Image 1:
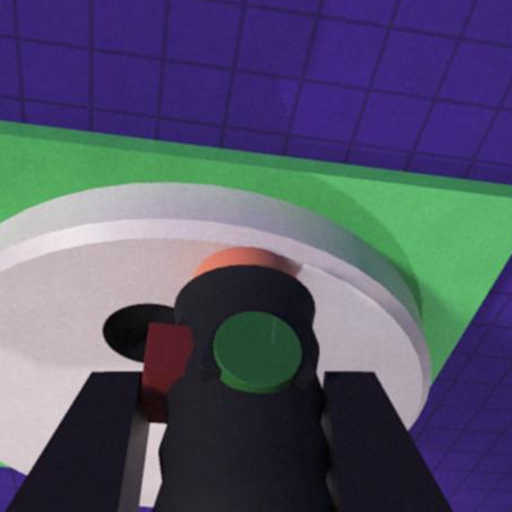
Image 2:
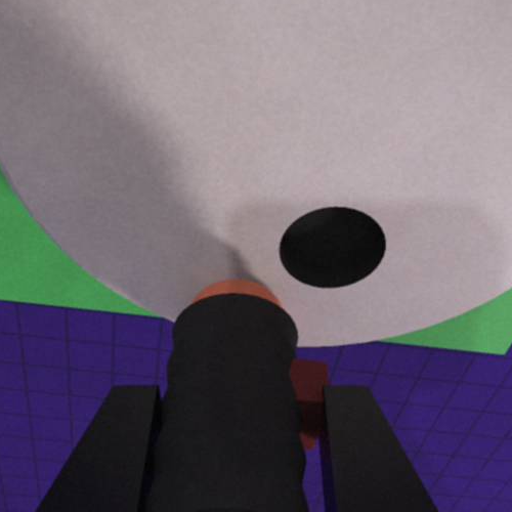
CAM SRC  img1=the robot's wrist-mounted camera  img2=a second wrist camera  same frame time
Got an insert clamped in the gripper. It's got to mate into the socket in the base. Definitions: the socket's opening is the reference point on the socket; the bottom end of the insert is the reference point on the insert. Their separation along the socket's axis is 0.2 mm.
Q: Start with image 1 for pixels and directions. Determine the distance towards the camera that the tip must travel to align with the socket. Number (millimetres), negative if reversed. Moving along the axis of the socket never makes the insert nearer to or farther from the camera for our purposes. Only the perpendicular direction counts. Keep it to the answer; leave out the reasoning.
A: -15.7
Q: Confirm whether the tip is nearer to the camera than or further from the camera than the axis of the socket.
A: nearer
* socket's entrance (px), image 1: (153, 335)
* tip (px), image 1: (245, 281)
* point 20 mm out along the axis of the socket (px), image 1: (137, 448)
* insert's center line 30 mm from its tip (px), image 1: (244, 472)
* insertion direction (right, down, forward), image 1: [0.00, -0.65, 0.76]
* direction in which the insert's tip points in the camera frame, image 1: [-0.01, -0.65, 0.76]
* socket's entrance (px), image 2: (332, 249)
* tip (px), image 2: (236, 312)
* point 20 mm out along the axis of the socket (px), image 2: (347, 347)
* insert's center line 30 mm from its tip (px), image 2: (228, 476)
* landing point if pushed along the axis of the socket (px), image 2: (236, 311)
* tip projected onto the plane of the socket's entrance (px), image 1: (245, 280)
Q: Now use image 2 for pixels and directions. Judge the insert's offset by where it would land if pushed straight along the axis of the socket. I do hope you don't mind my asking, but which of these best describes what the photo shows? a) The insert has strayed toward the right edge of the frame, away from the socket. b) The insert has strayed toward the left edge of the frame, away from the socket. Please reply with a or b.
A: b
